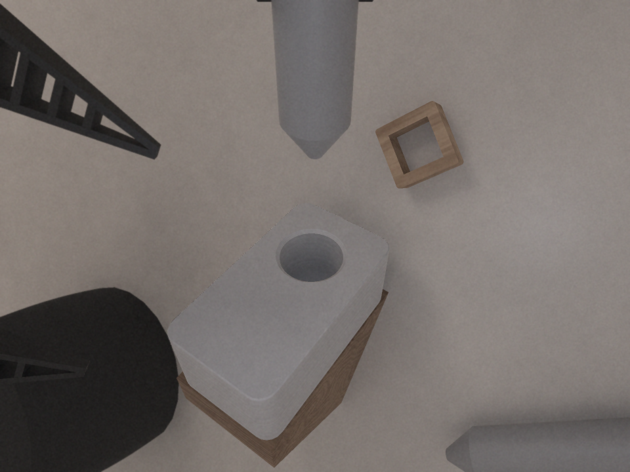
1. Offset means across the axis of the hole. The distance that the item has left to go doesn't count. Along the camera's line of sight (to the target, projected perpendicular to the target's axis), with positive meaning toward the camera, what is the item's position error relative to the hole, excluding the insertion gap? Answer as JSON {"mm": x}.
{"mm": 3}
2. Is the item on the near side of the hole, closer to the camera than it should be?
Yes
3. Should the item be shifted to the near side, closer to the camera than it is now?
No
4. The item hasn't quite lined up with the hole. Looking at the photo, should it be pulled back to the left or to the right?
It should be pulled back to the left.
